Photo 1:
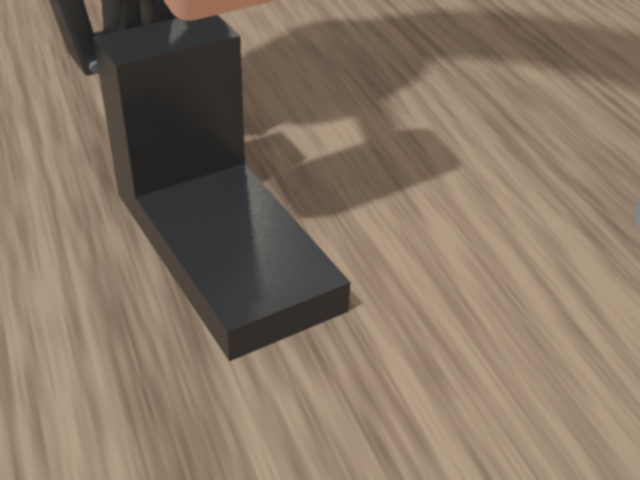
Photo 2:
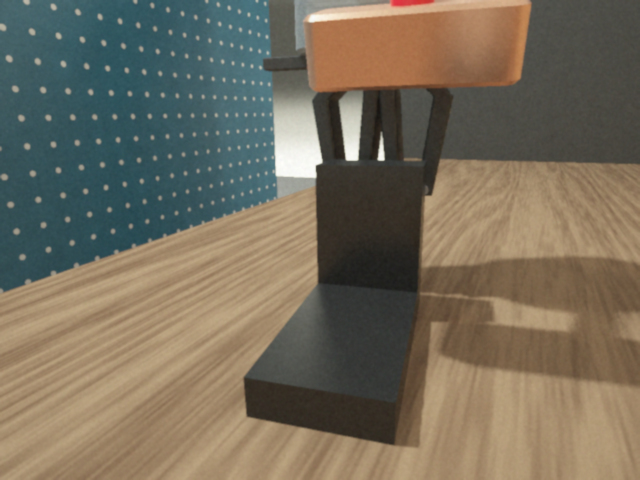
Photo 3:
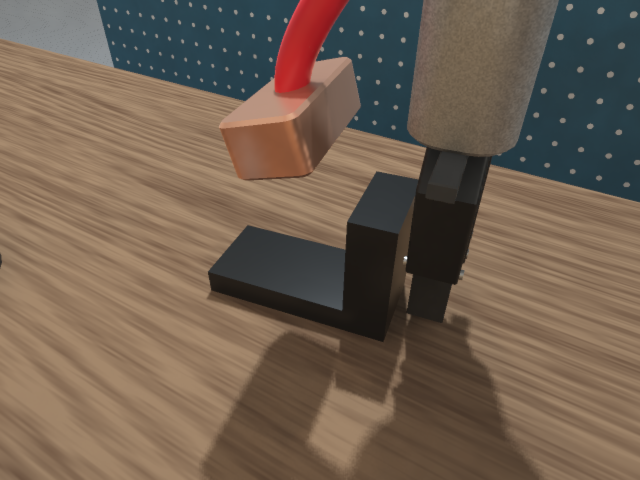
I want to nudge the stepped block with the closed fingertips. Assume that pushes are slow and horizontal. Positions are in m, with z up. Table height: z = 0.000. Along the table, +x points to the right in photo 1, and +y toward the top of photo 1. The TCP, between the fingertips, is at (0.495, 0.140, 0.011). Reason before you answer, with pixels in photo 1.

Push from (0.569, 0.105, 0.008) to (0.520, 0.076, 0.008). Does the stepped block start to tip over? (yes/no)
Center of mass: (200, 174)
Path: (327, 197) to (194, 243)
The push is 0.008 m up, and the edge of the base is 0.027 m past the center of mass.
Tipping takes table friction over about 3.4, and most tables have less.
Answer: no
